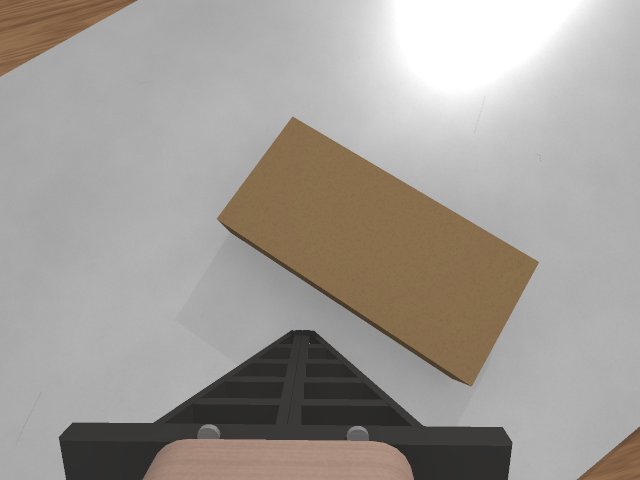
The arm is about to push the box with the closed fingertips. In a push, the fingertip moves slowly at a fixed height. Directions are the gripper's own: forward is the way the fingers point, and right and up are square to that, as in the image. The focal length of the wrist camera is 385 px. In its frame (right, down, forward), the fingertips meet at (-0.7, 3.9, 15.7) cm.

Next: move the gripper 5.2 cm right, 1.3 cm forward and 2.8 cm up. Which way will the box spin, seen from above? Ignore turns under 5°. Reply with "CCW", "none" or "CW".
CCW

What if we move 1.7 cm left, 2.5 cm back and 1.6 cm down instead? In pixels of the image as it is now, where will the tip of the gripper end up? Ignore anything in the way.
(250, 408)

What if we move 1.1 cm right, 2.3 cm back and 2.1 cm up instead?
(328, 309)

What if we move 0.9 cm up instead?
(302, 314)
